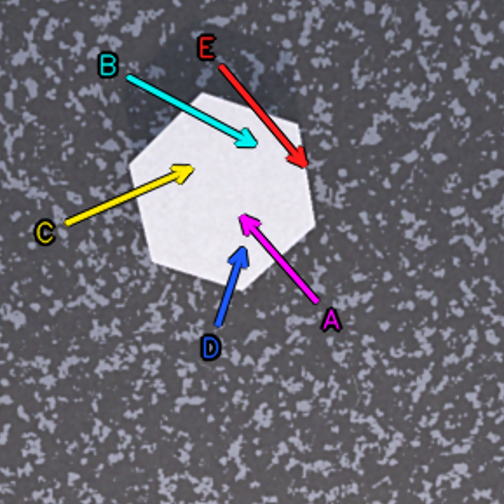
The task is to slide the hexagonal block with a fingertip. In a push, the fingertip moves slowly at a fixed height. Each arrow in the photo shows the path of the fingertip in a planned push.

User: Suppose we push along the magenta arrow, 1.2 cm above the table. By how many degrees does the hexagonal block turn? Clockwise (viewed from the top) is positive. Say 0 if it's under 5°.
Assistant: 0
